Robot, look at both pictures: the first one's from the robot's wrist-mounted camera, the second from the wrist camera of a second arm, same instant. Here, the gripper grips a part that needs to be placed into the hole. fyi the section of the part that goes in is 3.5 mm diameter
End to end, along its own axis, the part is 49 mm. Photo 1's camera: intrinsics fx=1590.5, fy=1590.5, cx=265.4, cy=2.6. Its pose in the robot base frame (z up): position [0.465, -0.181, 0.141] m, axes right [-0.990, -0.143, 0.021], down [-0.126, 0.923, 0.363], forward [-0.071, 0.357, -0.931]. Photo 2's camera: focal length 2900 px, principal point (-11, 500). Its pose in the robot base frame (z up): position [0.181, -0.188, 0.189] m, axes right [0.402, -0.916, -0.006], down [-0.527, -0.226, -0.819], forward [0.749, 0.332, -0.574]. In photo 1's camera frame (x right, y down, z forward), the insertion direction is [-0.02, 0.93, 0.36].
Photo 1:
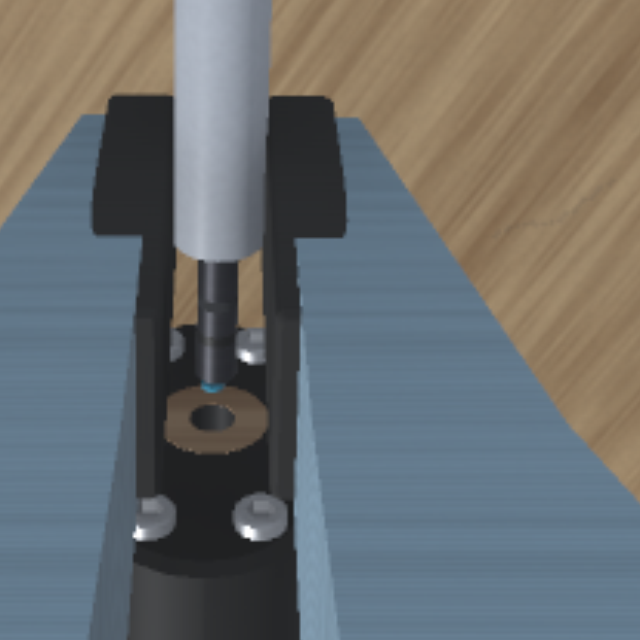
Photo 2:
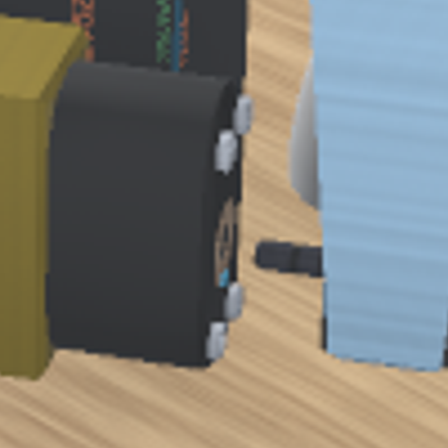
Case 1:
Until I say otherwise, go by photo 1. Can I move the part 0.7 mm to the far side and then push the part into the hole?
No. That move goes the wrong way. Move the part 0.7 mm to the near side. Then slide it straight in.
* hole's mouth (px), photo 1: (212, 418)
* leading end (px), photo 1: (216, 377)
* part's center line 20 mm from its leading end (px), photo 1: (220, 175)
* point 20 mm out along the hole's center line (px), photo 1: (214, 219)
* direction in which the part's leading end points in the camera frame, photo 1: [-0.03, 0.93, 0.37]
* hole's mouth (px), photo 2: (224, 242)
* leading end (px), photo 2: (256, 253)
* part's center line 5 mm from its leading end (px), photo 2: (299, 259)
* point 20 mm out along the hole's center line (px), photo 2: (397, 267)
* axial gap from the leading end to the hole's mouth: 3.9 mm
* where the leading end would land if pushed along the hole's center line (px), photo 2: (223, 248)
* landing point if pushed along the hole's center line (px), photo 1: (215, 413)
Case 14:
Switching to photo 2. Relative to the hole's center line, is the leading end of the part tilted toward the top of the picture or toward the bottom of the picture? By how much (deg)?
0.1° down
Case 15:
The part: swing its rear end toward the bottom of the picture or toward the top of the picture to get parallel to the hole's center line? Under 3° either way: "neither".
neither
